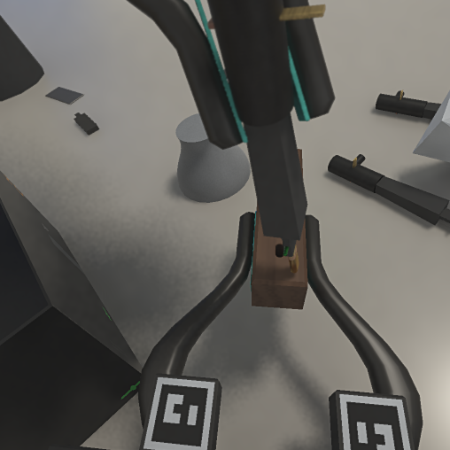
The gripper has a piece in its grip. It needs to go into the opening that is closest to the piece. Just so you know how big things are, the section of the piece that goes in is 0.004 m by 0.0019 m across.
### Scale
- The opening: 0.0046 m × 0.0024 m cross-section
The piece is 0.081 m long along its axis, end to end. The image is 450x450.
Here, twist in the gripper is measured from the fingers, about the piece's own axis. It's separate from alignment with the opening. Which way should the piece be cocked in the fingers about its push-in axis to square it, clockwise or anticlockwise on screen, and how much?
anticlockwise, 29°

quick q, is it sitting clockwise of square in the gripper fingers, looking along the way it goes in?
yes

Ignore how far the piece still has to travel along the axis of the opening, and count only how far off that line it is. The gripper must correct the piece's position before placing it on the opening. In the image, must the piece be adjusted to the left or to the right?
To the left

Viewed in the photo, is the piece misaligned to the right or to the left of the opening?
Right

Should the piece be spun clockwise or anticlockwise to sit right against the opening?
anticlockwise

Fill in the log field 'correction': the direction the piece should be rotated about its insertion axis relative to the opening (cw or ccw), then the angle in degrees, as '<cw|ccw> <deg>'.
ccw 12

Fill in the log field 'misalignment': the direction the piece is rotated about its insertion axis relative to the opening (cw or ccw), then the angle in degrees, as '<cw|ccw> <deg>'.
cw 12

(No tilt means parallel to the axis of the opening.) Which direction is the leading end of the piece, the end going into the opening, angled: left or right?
right

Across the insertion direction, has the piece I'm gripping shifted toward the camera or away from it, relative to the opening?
It has shifted toward the camera.

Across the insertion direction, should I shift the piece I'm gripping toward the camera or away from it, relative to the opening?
I should shift it away from the camera.
